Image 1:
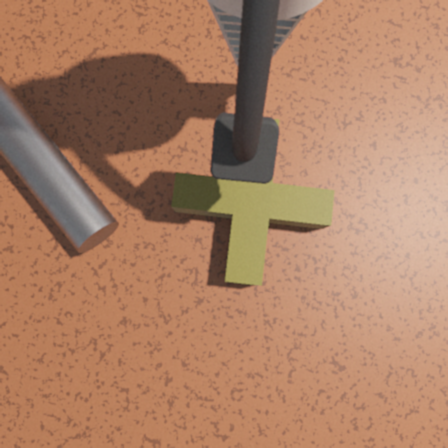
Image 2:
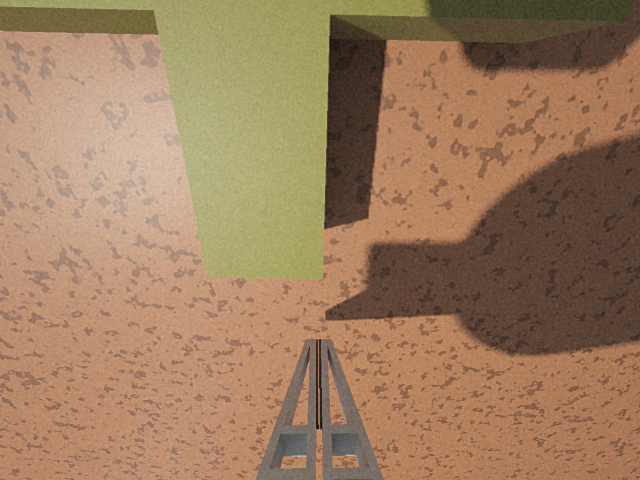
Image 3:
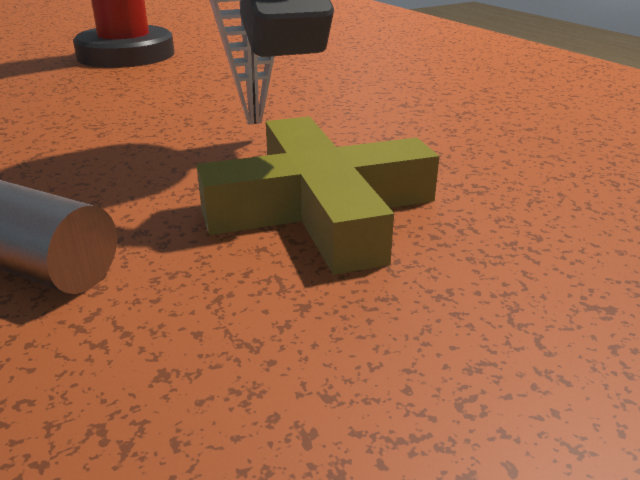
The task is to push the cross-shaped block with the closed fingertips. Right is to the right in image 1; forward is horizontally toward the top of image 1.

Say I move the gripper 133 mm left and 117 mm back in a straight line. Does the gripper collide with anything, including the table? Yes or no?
Yes
